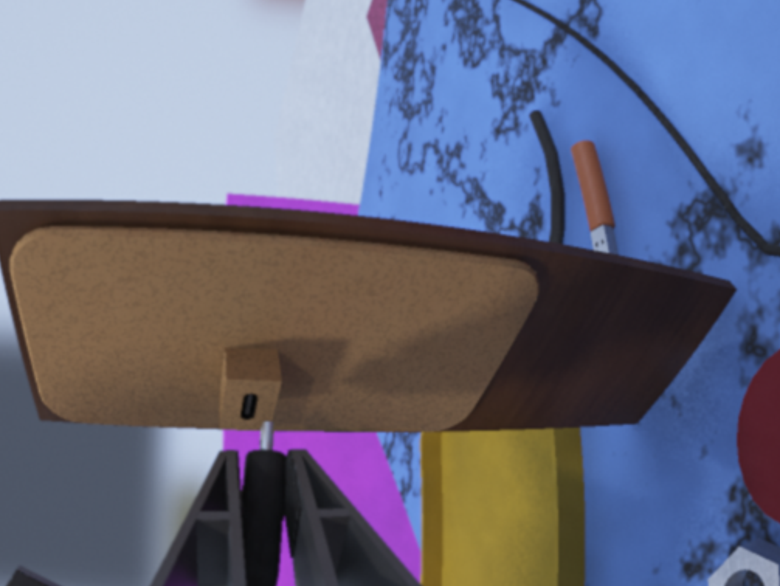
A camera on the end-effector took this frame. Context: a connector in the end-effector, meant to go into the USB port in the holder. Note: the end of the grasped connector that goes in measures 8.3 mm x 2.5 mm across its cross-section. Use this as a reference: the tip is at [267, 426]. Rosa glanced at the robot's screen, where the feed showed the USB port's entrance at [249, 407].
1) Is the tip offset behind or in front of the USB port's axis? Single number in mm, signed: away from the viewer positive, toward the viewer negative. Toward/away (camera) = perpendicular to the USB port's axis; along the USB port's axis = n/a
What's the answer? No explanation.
3.0
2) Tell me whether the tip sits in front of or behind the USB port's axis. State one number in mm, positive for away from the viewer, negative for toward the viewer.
3.0
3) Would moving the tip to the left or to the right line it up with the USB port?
left
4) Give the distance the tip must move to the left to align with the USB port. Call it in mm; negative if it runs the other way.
3.6
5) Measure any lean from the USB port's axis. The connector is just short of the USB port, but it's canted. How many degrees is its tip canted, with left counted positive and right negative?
-8°
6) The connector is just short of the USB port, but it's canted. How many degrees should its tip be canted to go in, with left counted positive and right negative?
+8°
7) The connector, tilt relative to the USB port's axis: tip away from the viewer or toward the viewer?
toward
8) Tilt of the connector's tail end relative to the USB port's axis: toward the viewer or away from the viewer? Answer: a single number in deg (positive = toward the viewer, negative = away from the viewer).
-17
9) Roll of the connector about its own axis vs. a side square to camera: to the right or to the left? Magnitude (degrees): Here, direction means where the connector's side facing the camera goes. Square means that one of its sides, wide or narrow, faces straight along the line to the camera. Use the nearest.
right, 4 degrees
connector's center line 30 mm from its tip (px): [256, 568]
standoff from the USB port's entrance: 3.4 mm
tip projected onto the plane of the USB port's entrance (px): [266, 414]
